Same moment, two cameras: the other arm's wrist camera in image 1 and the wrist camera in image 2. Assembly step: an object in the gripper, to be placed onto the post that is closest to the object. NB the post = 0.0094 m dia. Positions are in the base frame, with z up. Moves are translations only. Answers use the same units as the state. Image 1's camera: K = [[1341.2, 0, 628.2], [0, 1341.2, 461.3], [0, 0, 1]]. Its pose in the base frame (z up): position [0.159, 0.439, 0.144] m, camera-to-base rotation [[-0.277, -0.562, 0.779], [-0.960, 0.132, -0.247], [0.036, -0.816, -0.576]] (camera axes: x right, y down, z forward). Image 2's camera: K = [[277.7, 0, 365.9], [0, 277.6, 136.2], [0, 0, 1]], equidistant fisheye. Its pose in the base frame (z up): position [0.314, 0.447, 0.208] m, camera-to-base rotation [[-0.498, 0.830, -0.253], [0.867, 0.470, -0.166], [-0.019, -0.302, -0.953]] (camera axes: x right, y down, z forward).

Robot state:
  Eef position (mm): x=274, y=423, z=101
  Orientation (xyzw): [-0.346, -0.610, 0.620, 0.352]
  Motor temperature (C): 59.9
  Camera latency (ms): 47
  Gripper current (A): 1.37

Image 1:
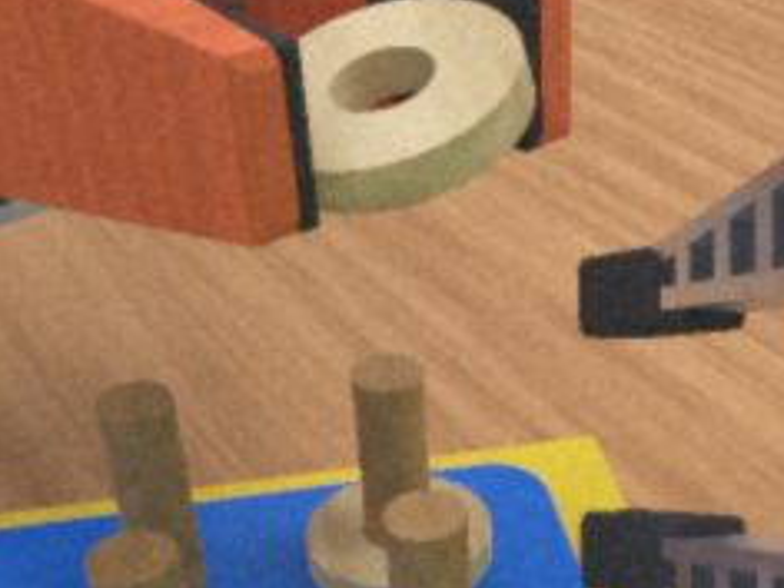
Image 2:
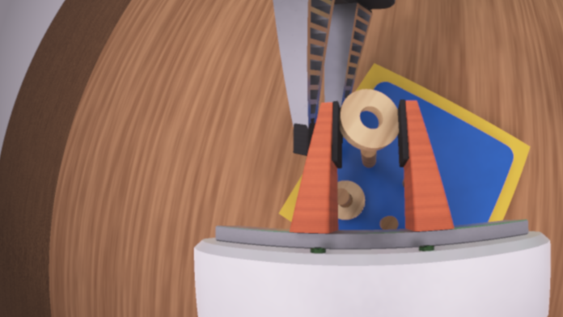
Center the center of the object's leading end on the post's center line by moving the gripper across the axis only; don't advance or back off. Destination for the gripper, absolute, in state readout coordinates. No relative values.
x=274, y=423, z=101
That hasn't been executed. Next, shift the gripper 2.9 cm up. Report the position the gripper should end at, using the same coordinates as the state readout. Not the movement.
x=274, y=423, z=130
